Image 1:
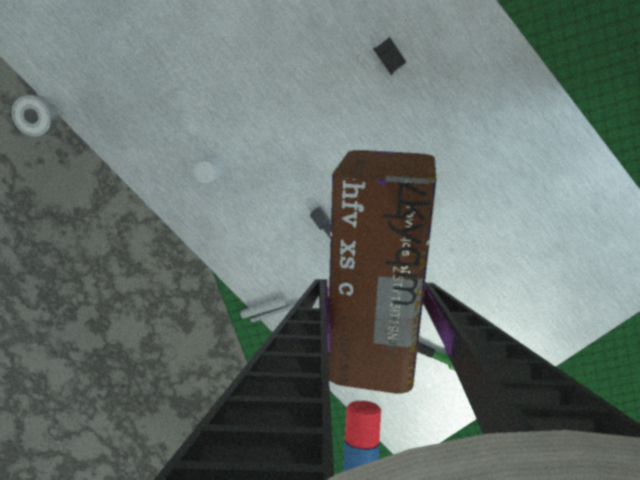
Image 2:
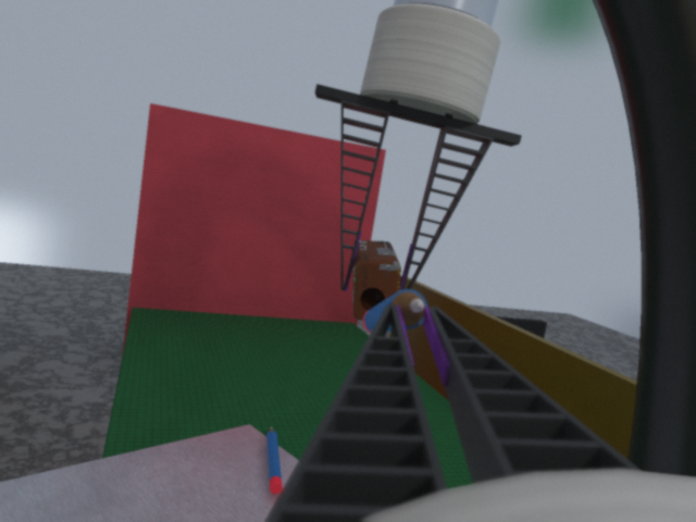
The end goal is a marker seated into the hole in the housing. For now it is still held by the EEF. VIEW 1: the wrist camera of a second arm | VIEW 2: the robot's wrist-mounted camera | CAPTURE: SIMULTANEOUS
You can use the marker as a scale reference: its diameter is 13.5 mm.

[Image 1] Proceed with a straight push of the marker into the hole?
Not yet. Swing the marker's tail end 21° away from the camera, pivoting on its leading end. Move the marker 4.1 mm towards the camera. Then push it straight in.
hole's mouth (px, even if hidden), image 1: (367, 348)
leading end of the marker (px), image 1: (364, 405)
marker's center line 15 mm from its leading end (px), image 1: (362, 443)
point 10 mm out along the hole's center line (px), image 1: (365, 371)
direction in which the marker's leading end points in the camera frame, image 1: [0.06, -1.00, -0.02]
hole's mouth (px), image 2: (372, 299)
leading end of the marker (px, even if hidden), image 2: (374, 321)
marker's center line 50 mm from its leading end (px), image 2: (384, 317)
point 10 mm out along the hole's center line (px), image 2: (373, 304)
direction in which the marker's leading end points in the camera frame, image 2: [-0.04, 0.15, 0.99]
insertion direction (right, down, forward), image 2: [0.00, -0.21, 0.98]
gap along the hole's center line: 29.0 mm
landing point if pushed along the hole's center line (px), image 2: (372, 305)
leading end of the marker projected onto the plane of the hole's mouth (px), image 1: (368, 342)

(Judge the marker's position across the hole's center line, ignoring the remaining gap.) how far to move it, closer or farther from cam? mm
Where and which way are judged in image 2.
closer, 4.0 mm
